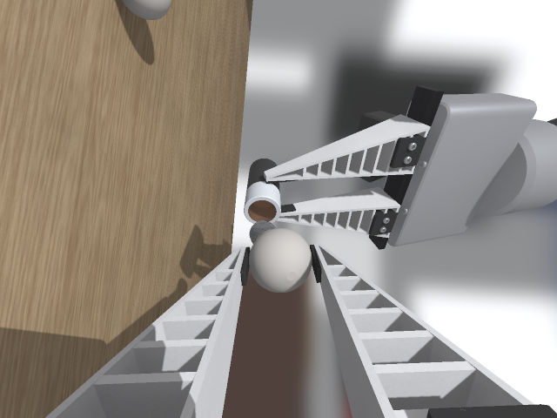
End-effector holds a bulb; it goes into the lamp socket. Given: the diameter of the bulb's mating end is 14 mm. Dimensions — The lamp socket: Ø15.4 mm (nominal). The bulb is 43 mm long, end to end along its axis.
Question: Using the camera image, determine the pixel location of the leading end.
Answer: (262, 232)

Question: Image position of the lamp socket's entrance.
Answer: (262, 211)

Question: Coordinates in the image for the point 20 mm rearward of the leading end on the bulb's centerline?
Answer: (273, 249)

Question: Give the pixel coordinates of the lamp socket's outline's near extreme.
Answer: (262, 200)

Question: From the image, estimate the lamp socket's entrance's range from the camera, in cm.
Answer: 13.6 cm

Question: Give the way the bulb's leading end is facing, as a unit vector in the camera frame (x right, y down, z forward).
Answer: [-0.31, -0.29, 0.91]

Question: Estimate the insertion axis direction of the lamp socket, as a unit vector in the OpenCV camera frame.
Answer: [-0.02, -0.60, 0.80]

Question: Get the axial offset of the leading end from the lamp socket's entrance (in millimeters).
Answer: 10.9

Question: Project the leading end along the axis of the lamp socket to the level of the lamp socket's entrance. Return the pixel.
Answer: (262, 219)

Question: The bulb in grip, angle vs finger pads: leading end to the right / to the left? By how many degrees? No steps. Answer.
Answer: 17° left

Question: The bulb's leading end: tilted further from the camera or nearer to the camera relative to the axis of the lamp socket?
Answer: further

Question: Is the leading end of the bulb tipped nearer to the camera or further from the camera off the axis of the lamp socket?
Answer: further

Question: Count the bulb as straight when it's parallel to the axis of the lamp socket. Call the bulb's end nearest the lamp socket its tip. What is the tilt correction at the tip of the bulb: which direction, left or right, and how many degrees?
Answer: Right, 15°

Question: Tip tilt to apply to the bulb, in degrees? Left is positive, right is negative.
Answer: -15°

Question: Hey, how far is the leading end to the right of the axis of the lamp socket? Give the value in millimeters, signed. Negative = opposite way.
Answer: 0.3

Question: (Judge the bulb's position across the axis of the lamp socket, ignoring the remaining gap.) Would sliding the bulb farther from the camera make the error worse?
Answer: Yes

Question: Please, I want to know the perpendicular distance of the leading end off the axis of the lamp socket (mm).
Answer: 5.0
